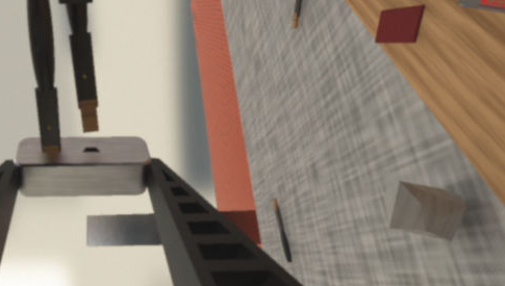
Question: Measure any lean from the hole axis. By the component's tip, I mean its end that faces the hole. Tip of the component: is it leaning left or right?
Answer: Right.
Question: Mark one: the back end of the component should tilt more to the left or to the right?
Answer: right
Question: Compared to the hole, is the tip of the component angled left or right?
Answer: Right.
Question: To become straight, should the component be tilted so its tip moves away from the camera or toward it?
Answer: It should be tilted so its tip moves away from the camera.
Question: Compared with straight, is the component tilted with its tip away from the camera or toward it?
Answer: It's tilted with its tip toward the camera.
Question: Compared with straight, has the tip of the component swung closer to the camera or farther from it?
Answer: closer
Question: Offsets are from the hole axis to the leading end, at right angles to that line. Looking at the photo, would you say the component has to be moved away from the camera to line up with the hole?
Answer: No
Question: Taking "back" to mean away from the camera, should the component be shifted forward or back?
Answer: forward
